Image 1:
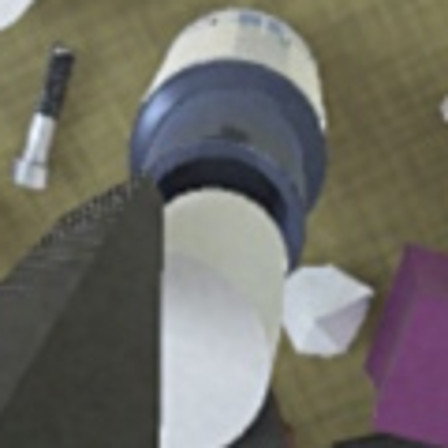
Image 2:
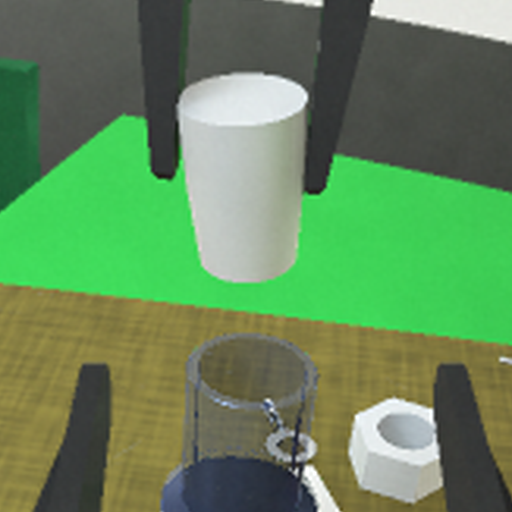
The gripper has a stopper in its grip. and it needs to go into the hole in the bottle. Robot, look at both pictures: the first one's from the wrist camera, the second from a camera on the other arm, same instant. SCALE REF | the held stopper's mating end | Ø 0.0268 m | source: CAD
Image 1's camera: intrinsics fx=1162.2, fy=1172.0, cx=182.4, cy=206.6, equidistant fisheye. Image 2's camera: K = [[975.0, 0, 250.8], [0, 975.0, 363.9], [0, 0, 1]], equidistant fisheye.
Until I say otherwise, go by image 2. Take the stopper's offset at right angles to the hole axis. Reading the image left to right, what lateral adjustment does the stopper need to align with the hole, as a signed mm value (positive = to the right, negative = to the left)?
+3.6 mm
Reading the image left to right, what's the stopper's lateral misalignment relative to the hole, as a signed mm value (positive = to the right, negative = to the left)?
-3.6 mm
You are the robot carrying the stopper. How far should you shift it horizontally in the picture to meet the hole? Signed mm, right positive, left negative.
+3.6 mm
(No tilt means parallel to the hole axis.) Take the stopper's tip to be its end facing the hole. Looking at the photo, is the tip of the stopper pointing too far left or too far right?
It's pointing too far right.
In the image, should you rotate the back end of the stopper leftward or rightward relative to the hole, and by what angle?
Rightward, 6°
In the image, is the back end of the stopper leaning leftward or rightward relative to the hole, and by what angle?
Leftward, 6°
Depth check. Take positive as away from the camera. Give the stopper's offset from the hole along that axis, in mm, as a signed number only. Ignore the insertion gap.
+3.8
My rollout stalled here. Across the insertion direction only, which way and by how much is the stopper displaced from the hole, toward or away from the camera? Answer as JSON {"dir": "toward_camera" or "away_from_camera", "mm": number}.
{"dir": "away_from_camera", "mm": 3.8}
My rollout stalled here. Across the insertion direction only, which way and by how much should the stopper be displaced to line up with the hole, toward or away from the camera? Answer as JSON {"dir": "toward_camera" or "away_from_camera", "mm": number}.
{"dir": "toward_camera", "mm": 3.8}
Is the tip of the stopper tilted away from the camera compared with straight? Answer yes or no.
yes
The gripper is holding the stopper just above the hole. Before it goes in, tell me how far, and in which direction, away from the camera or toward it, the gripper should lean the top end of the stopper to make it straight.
4 degrees, away from the camera
